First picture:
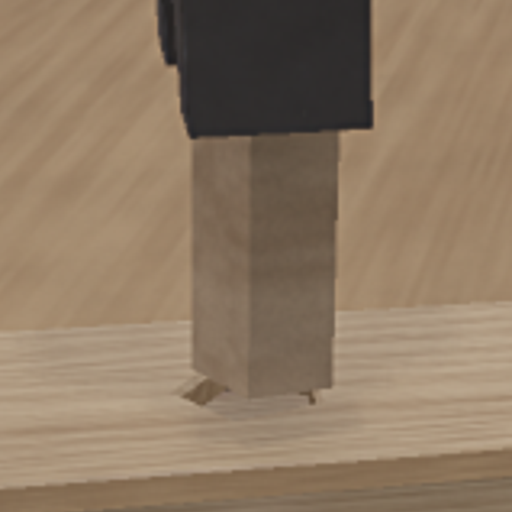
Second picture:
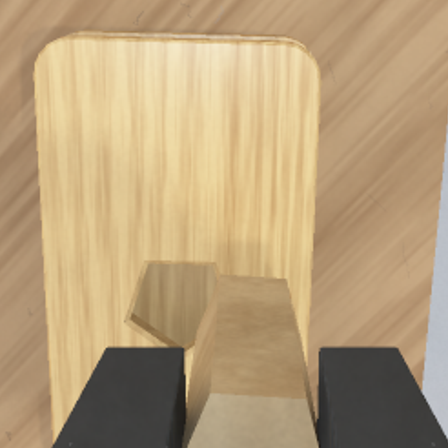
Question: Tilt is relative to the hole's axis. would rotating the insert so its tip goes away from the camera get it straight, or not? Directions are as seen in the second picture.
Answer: no
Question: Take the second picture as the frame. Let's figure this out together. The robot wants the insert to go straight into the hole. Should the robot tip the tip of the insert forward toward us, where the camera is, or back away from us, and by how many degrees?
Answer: Forward toward us, 3 degrees.
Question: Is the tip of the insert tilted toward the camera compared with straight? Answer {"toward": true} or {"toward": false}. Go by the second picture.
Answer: {"toward": false}
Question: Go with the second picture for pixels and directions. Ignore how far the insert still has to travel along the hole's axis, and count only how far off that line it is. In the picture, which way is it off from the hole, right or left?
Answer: right
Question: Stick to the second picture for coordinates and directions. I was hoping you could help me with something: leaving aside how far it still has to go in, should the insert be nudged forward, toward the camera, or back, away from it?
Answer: back
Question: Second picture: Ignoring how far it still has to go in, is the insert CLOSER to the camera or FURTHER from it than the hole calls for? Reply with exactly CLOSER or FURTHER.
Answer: CLOSER
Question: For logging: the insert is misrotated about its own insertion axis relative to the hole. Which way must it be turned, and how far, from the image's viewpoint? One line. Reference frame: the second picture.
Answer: counterclockwise 3 degrees
